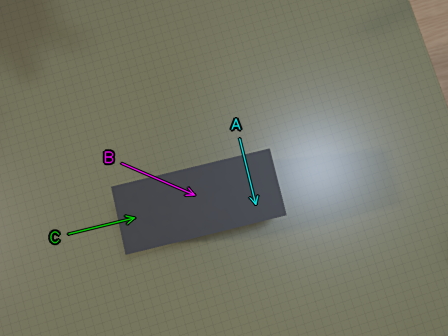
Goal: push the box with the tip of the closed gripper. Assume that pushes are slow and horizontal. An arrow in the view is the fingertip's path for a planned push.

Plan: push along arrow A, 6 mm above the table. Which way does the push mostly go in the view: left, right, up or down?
down

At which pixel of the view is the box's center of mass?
[204, 201]

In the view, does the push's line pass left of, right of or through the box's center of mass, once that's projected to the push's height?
Right of it

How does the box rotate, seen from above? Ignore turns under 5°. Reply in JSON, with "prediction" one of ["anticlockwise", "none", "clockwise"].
{"prediction": "clockwise"}
